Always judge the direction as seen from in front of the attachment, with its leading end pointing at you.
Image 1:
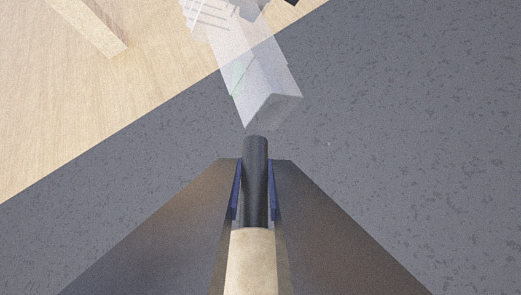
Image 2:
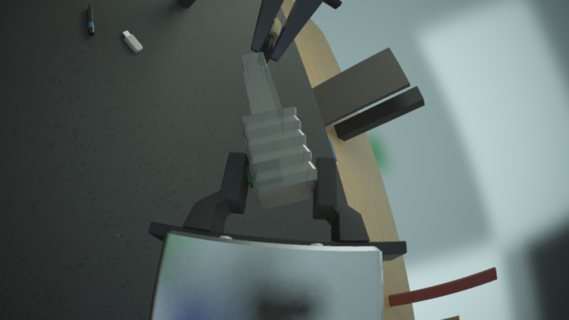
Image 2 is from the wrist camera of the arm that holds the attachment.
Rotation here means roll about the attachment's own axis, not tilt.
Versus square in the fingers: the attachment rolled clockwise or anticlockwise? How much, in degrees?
anticlockwise, 2°
